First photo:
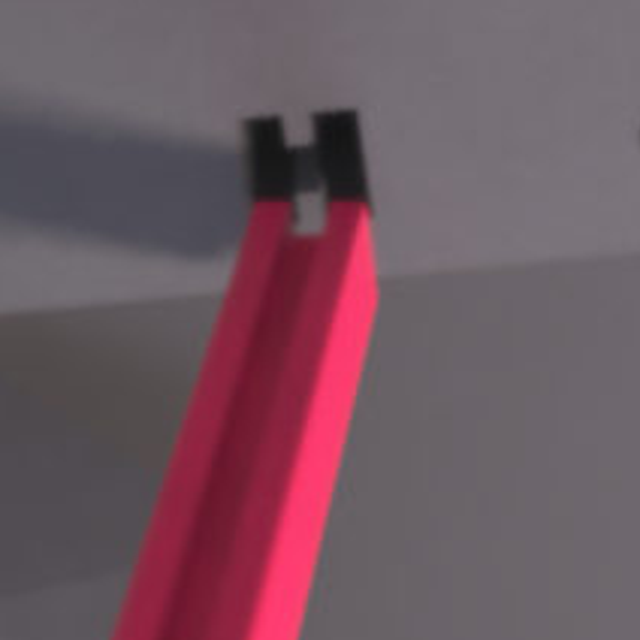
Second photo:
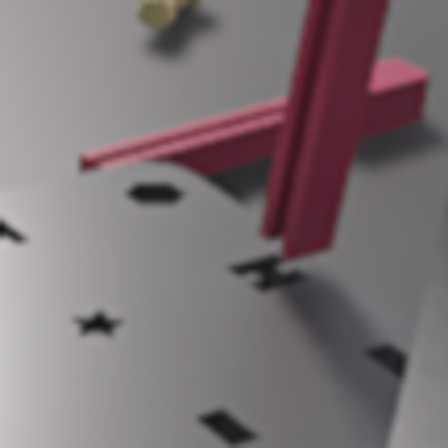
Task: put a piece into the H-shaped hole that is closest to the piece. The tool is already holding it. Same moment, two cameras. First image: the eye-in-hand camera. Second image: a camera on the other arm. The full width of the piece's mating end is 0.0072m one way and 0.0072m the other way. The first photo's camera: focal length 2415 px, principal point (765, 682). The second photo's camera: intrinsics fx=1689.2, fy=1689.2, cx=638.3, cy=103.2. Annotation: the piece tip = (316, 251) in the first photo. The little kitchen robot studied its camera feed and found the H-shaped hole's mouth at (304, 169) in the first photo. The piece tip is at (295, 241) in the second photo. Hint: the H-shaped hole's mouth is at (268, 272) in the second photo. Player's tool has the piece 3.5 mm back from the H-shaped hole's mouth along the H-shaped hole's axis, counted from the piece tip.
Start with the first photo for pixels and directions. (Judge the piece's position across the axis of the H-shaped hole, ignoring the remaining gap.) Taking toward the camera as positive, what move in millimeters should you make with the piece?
4 mm
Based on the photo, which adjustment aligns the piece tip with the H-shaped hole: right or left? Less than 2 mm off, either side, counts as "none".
none
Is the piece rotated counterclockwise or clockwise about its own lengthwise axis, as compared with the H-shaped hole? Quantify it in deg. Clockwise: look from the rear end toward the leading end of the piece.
clockwise, 1 deg
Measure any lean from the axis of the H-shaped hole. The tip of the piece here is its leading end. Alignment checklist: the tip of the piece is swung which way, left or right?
right
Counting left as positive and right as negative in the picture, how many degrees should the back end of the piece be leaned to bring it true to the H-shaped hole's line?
-9°
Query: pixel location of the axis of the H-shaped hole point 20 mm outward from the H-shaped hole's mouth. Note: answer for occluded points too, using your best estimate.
(304, 330)
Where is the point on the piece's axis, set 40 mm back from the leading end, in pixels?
(209, 631)
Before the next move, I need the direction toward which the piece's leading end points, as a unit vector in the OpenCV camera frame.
[0.00, -0.65, 0.76]
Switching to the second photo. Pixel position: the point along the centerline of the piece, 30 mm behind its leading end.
(338, 50)
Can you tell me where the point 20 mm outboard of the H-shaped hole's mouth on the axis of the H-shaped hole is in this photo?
(282, 137)
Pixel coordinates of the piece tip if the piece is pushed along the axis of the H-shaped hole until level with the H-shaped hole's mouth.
(293, 264)
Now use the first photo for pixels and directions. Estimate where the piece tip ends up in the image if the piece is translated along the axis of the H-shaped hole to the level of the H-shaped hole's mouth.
(316, 225)
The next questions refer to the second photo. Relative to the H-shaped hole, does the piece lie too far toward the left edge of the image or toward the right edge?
It lies too far toward the right edge.
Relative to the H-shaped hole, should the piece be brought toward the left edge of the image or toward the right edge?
It should be brought toward the left edge.
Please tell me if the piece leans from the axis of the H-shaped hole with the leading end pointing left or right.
left
